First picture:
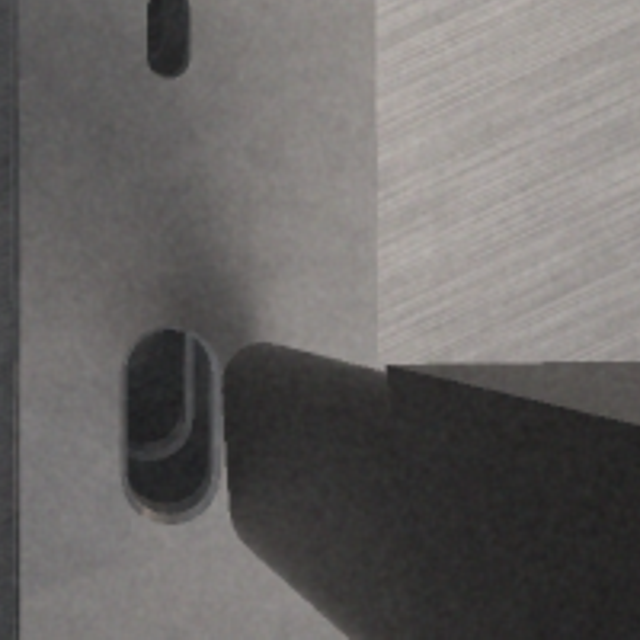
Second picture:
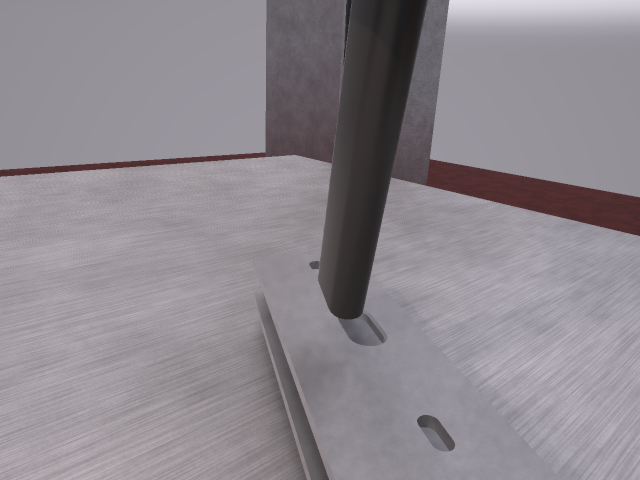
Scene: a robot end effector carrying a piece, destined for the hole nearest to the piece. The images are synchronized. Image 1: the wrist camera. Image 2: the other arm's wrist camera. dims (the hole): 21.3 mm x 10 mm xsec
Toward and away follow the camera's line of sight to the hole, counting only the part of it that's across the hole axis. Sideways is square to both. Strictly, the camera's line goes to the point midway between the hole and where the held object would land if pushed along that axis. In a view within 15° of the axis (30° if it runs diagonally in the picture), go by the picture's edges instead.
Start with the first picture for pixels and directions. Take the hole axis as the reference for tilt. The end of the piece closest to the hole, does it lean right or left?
It leans left.
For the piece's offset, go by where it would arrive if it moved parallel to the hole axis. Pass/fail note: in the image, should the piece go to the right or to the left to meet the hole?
To the left
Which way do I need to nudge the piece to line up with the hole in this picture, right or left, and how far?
Left, 8.7 mm
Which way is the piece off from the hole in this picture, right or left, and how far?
Right, 8.7 mm
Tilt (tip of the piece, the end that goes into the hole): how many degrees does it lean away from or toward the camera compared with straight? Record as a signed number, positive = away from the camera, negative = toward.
14°
